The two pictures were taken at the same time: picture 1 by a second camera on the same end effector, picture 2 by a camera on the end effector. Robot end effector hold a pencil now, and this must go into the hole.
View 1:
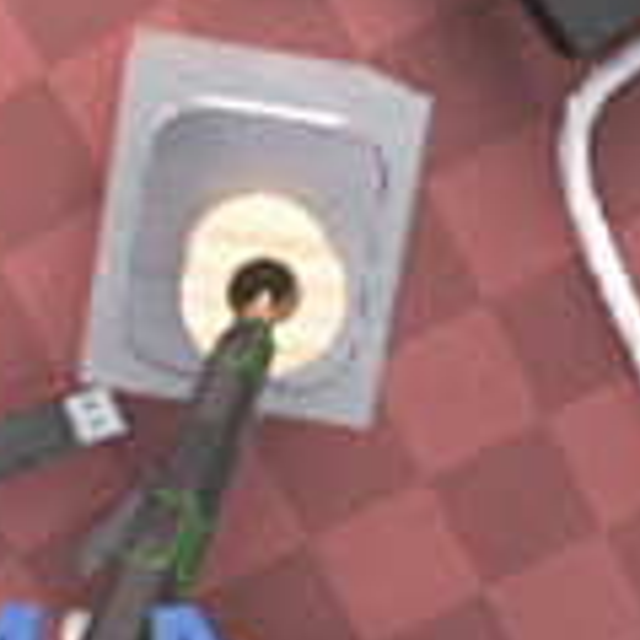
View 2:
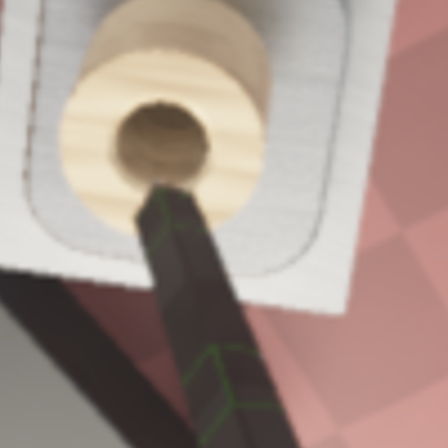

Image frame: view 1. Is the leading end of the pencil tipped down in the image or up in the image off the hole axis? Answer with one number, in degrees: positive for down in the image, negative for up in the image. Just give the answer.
-8.8
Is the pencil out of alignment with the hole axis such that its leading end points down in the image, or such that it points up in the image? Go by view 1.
up
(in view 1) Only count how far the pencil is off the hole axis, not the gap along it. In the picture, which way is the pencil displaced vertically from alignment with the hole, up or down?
Up
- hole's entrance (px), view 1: (263, 296)
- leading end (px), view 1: (266, 296)
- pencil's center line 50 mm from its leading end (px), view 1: (220, 407)
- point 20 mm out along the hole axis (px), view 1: (269, 317)
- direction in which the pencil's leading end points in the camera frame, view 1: [0.17, -0.40, 0.90]
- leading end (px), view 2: (156, 181)
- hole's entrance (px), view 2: (161, 147)
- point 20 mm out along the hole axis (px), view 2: (147, 203)
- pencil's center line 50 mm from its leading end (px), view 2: (192, 281)
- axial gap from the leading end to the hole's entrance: 8.9 mm
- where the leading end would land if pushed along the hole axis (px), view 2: (162, 157)
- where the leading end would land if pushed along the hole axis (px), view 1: (263, 288)
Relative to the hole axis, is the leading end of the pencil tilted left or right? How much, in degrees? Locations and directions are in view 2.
left, 7.6°
